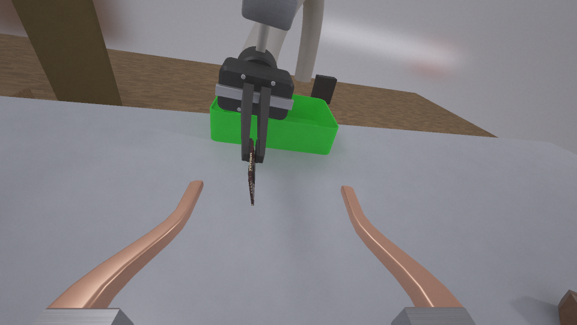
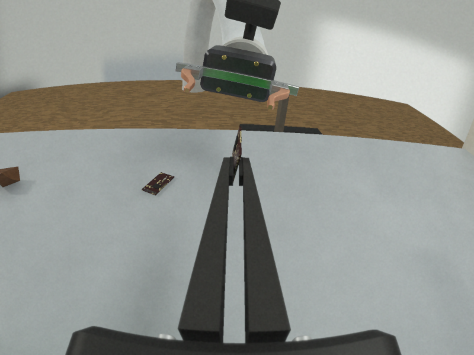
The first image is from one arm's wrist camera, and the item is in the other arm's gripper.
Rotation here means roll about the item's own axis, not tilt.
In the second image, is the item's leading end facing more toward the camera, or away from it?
away
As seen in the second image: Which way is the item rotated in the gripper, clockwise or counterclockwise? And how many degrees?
clockwise, 13°
